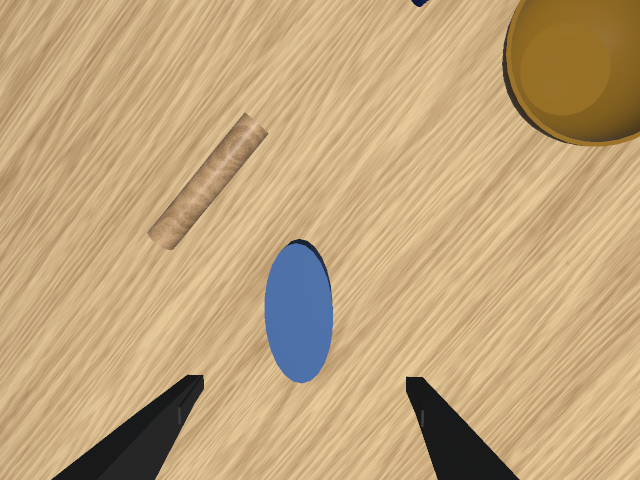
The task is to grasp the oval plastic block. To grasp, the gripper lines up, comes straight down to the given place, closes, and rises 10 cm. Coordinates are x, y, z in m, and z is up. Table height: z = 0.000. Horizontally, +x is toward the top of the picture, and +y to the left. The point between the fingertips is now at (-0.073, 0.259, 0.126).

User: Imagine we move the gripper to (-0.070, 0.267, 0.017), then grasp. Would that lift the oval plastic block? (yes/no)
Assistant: yes

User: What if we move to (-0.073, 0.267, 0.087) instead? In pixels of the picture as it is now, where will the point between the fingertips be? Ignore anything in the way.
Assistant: (295, 348)

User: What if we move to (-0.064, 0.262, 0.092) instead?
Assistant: (304, 336)
